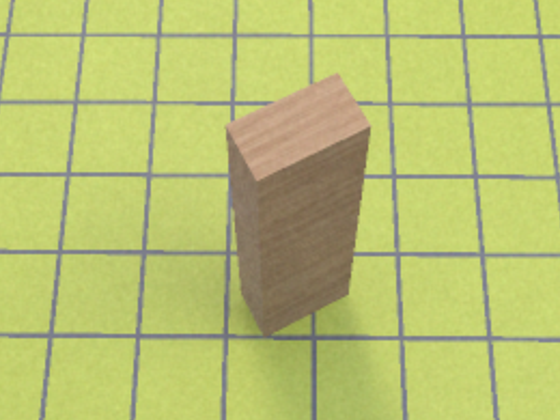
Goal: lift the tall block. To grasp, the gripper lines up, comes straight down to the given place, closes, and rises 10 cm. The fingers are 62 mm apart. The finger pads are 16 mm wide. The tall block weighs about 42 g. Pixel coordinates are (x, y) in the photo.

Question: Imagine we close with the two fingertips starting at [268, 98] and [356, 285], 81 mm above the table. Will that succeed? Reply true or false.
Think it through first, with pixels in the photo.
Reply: Way in: clear.
The fingers overlap it by 46 mm from their tips.
Width at the pads: 18 mm
Once gripped, the pads press on it head-on.
Weight: about 42 g
Center of mass: [296, 222], 5 mm horizontally from the middle of where it's gripped
The pads can hold that.
Answer: true
